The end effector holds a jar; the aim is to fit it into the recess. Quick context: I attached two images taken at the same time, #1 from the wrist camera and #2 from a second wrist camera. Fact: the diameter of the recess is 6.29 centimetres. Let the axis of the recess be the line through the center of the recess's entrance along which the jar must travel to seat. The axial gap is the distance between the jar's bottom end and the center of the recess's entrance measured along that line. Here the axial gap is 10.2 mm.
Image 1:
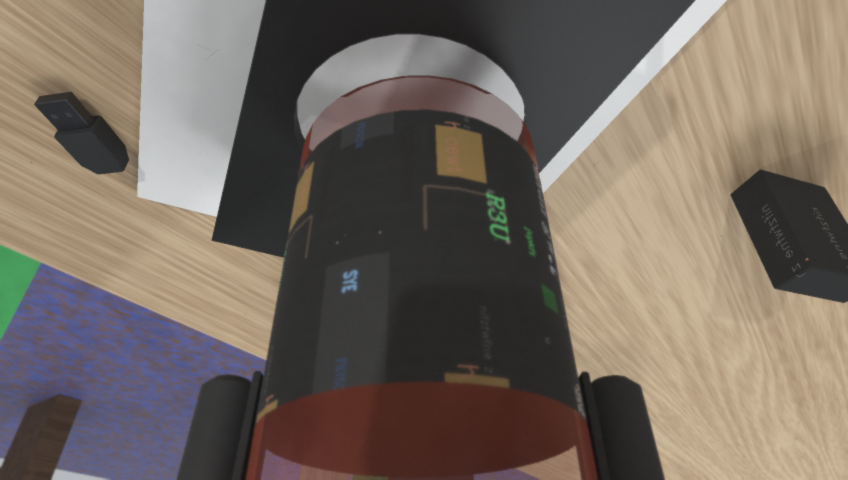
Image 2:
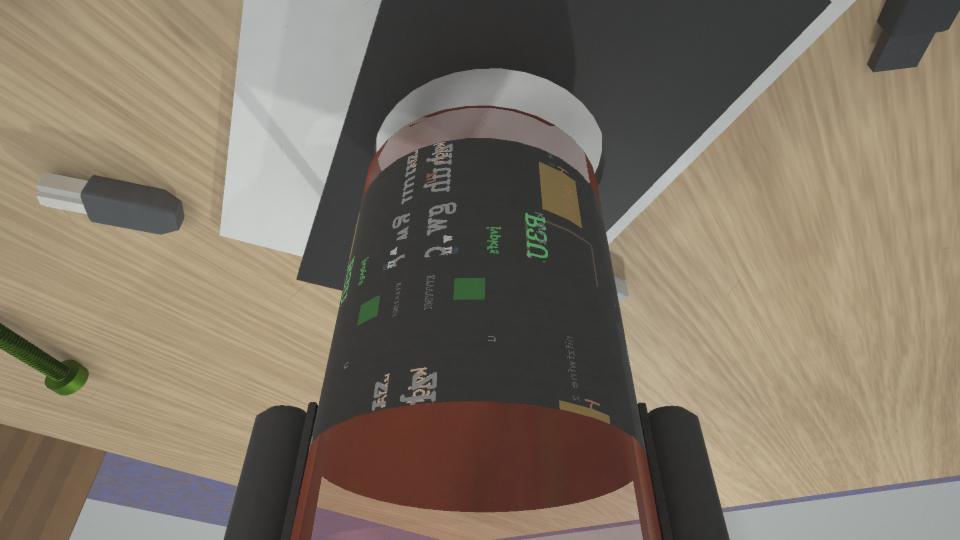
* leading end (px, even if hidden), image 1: (418, 165)
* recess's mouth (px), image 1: (410, 138)
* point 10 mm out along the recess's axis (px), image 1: (410, 164)
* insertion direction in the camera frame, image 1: [0.00, -0.80, 0.60]
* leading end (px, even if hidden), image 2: (481, 198)
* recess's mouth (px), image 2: (489, 172)
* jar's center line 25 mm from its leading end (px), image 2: (480, 273)
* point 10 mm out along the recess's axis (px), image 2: (489, 198)
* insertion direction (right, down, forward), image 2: [0.00, -0.80, 0.61]
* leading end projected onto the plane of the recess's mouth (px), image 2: (481, 171)
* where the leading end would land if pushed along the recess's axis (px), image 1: (418, 139)

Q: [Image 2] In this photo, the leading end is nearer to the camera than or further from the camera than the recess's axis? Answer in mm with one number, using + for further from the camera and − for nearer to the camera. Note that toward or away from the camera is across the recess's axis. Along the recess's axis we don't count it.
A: -0.2

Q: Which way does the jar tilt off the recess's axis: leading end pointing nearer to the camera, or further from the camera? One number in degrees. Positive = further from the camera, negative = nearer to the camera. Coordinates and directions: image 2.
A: +1
